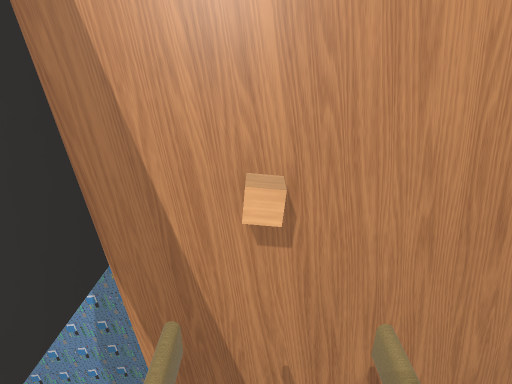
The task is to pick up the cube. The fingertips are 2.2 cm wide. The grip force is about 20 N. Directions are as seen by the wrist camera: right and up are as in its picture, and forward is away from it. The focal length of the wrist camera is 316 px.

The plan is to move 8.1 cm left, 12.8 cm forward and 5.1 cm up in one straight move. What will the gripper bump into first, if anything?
Nothing

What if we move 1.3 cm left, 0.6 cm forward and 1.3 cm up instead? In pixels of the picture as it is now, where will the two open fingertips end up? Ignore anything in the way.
(157, 306) and (341, 309)

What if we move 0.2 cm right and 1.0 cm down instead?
(186, 359) and (377, 362)

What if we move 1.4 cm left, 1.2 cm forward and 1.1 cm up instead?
(159, 306) and (336, 308)

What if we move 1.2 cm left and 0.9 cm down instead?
(155, 358) and (347, 361)

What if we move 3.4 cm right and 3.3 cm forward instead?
(255, 311) and (411, 313)

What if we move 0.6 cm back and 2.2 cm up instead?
(179, 294) and (378, 297)

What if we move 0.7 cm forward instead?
(185, 332) and (368, 334)

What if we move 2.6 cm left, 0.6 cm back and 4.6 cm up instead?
(121, 242) and (321, 244)
